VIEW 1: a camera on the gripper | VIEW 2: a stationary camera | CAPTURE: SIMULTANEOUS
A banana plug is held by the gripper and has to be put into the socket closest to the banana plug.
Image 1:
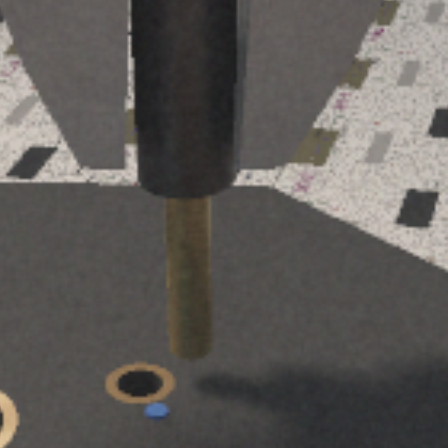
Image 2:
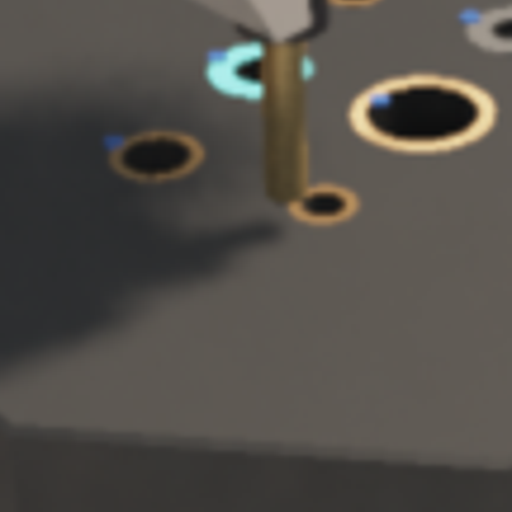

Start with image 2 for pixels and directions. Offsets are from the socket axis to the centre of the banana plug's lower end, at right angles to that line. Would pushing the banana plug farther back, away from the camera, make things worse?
No
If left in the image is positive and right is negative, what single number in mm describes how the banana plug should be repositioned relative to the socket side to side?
-3.4 mm
